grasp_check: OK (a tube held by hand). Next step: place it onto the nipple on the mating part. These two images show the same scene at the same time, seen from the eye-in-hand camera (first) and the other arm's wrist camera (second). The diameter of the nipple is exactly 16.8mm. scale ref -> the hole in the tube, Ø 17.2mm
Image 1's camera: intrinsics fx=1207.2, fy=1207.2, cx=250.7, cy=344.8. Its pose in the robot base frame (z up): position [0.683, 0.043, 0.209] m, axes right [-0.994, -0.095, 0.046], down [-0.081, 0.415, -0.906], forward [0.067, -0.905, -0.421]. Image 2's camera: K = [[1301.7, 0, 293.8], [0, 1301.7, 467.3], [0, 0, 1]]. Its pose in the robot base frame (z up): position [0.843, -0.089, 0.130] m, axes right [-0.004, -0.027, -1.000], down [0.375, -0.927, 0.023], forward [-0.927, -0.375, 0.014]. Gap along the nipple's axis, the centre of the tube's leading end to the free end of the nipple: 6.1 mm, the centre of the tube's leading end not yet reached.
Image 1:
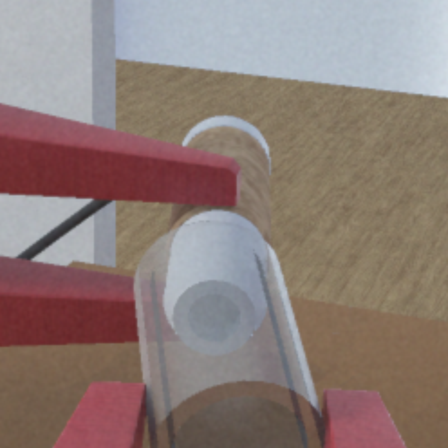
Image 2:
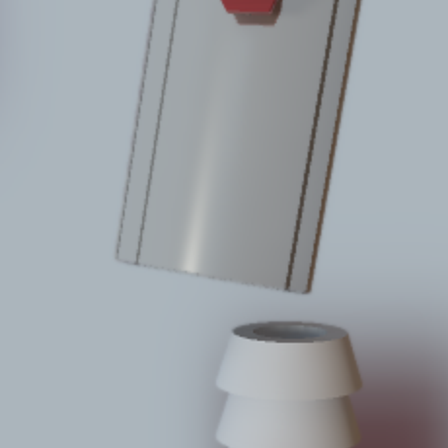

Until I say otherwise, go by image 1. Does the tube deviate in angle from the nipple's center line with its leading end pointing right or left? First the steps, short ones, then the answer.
Leading end at (207, 283)
30 mm back along its center line: (232, 411)
If it were straight, that would be at (199, 381)
The difference has a component of 34.7 px right
At about 7.81 px/mm, that's 34.7 / 7.81 = 4.4 mm
Its tail end leans asin(4.4 / 30) = 8° that way, so its leading end points left
Answer: left
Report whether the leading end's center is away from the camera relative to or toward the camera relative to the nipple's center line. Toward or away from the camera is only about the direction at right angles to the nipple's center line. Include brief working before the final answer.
Image 1: leading end at (207, 283), nipple at (214, 318)
Image 2: leading end at (212, 277), nipple at (290, 331)
Let g be the gap along the axis, d the offset away from image 1's camera, and s the offset to the right in image 1
s ≈ -1.4 mm
In image 1 it looks -5.1 mm out along the axis: 0.44 g + 0.9 d + 0.01 s = -5.1
In image 2 it looks 5.8 mm out along the axis: 0.98 g - 0.01 d + 0.18 s = 5.8
Solving: g = 6.1 mm, d = -8.6 mm
Answer: toward
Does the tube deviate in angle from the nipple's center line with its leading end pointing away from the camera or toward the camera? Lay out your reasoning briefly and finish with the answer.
Leading end at (207, 283)
30 mm back along its center line: (232, 411)
If it were straight, that would be at (199, 381)
The difference has a component of 30.1 px away from the camera
At about 6.78 px/mm, that's 30.1 / 6.78 = 4.4 mm
Its tail end leans asin(4.4 / 30) = 8° that way, so its leading end points toward the camera
Answer: toward
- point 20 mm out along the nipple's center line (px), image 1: (210, 380)
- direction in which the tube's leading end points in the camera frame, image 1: [-0.13, -0.59, 0.80]
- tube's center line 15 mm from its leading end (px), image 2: (234, 140)
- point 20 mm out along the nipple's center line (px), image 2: (293, 149)
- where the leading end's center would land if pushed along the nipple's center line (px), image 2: (212, 332)
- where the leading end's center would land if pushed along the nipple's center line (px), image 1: (209, 267)
